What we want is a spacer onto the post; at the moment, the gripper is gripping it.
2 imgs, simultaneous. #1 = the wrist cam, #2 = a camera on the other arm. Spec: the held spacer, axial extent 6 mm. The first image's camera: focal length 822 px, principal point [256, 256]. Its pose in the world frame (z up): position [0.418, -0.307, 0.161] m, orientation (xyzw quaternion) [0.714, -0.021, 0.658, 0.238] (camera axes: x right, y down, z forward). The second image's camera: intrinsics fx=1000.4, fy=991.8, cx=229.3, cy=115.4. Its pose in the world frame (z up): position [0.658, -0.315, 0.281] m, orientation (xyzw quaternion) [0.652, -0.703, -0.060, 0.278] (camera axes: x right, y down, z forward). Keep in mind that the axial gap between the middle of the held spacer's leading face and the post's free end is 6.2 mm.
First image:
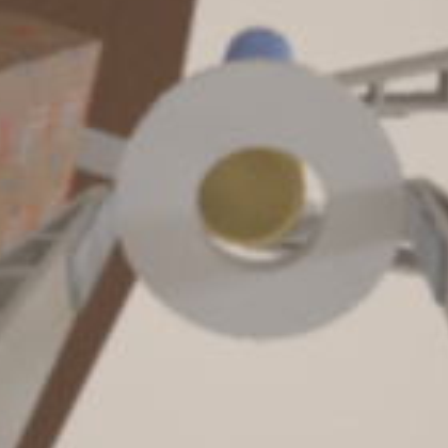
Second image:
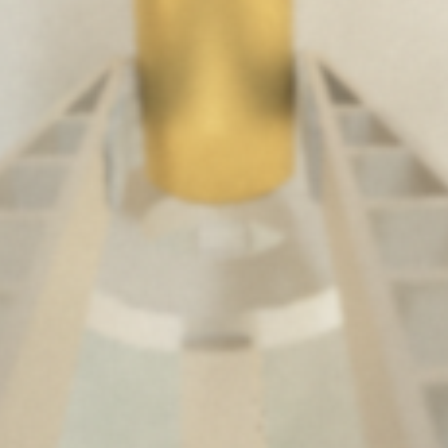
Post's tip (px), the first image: [245, 194]
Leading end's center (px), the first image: [260, 200]
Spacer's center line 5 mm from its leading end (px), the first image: [260, 209]
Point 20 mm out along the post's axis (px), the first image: [241, 228]
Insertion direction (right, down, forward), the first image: [0.02, -0.38, 0.93]
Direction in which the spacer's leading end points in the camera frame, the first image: [0.02, -0.38, 0.92]
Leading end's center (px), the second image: [217, 220]
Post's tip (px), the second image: [220, 177]
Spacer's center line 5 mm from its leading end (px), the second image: [219, 248]
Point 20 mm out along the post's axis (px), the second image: [224, 285]
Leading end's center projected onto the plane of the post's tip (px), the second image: [216, 186]
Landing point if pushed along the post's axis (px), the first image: [260, 190]
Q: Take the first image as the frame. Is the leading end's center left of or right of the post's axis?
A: Right
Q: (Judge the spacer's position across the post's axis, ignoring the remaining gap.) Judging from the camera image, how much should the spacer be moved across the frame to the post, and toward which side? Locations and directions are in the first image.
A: 3 mm toward the left
